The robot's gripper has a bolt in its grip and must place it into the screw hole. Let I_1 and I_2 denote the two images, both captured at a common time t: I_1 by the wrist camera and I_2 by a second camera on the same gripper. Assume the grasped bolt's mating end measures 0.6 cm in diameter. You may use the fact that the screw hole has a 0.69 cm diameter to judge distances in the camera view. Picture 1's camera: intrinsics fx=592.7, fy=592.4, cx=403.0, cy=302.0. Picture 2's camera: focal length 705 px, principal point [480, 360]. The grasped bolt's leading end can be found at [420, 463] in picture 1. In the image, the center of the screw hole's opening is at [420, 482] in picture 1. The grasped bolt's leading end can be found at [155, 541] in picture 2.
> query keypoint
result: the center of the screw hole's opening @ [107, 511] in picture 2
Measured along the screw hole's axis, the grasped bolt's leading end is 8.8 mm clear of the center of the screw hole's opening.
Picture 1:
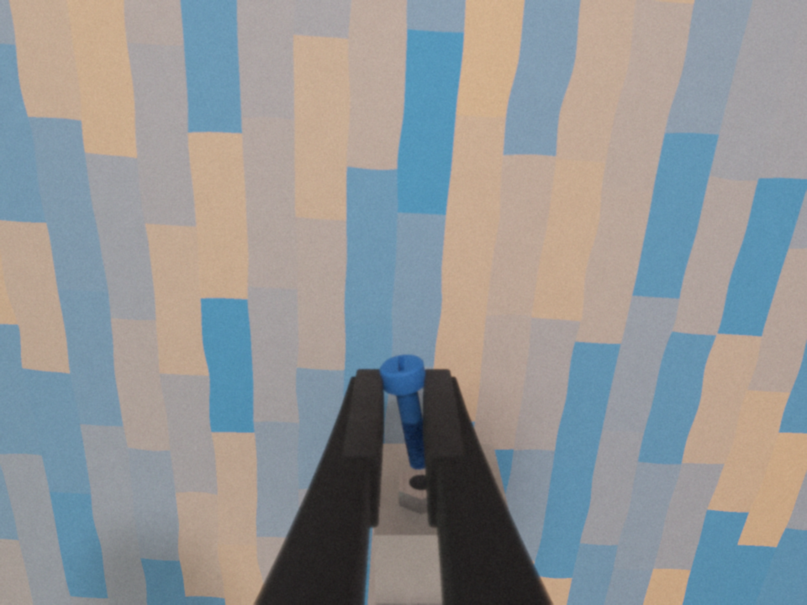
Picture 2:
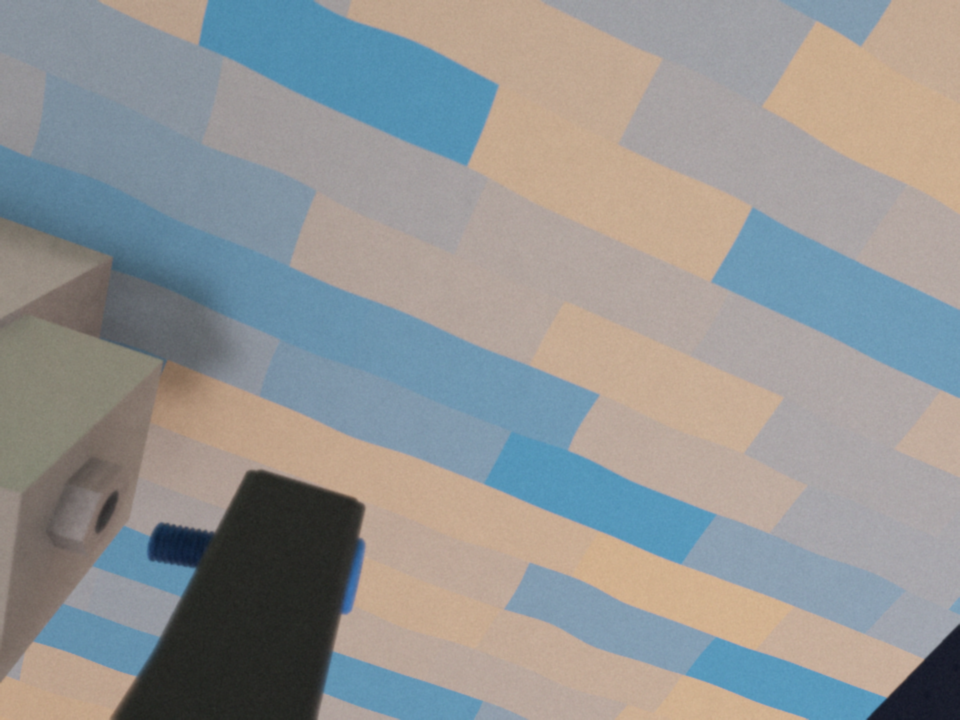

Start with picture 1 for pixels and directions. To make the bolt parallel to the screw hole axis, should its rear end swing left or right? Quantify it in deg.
Right, 10°

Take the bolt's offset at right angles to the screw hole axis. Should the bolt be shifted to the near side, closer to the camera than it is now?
No

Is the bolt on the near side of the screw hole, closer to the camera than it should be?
Yes

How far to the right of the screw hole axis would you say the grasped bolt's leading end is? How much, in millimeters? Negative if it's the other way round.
-0.2
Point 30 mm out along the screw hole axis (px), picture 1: [422, 389]
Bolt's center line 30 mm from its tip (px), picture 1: [401, 367]
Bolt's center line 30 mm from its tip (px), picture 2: [351, 575]
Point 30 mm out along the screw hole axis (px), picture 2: [295, 570]
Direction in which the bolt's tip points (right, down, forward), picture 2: [-0.98, -0.19, -0.05]
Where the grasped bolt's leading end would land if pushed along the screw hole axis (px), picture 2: [96, 523]
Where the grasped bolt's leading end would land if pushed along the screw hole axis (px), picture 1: [420, 489]

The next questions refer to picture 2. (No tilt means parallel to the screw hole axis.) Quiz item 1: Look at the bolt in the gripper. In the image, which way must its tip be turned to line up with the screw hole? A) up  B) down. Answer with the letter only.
A

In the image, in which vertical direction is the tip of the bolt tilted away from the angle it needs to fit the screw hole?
Down
